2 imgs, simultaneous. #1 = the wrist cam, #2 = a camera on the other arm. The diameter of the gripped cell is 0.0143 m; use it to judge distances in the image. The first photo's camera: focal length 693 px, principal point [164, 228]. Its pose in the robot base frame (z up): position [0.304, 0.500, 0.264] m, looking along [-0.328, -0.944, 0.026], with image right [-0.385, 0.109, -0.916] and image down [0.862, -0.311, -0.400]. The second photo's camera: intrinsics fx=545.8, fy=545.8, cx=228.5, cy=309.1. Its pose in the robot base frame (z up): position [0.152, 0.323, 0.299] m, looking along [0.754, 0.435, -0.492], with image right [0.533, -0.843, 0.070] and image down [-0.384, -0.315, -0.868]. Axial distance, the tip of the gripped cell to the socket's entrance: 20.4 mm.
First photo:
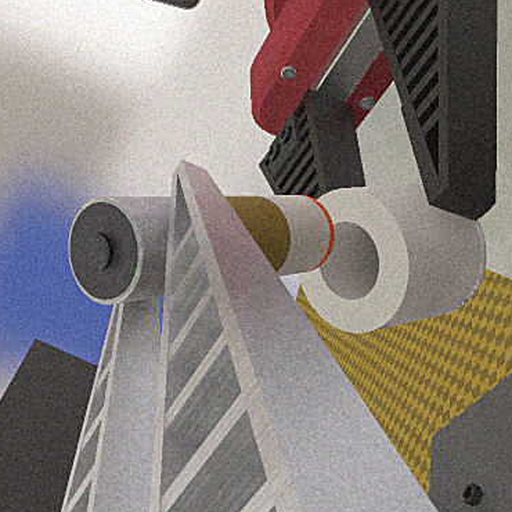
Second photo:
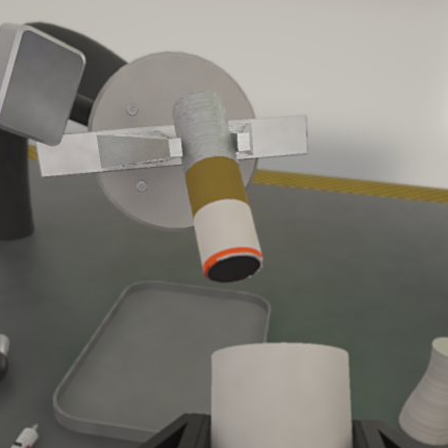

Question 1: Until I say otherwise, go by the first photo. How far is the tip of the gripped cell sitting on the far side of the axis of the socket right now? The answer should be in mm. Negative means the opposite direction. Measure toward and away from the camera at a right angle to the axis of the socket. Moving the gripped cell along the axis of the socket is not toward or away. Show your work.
The first photo: tip at [300, 233], socket at [347, 260]
The second photo: tip at [234, 269], socket at [279, 355]
Let g be the gap along the axis, d the offset away from the first photo's camera, and s the offset downward in the first photo
s ≈ -6.4 mm
In the first photo it looks 7.5 mm out along the axis: 0.67 g + 0.74 d + 0.02 s = 7.5
In the second photo it looks 20.3 mm out along the axis: 0.99 g + 0.09 d - 0.14 s = 20.3
Solving: g = 20.3 mm, d = -8.1 mm
Answer: -8.1
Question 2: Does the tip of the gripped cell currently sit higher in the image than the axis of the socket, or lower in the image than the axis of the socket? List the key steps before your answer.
Tip at [300, 233], socket at [347, 260]
Gap along the axis ≈ 20.4 mm
Pushed straight in, it lands at [373, 225]
Its miss has a component of 31.3 px up in the image
Scale that way ≈ 4.87 px/mm
Offset = 31.3 / 4.87 = 6.4 mm
Answer: higher
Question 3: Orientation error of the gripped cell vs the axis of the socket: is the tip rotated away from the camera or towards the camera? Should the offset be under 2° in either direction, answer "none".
away
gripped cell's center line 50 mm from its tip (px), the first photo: [101, 251]
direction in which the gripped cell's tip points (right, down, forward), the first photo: [0.67, -0.04, 0.74]
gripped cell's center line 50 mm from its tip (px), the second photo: [197, 109]
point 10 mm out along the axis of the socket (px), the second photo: [278, 313]
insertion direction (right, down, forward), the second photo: [-0.01, 0.97, -0.25]
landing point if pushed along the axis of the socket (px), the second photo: [233, 355]
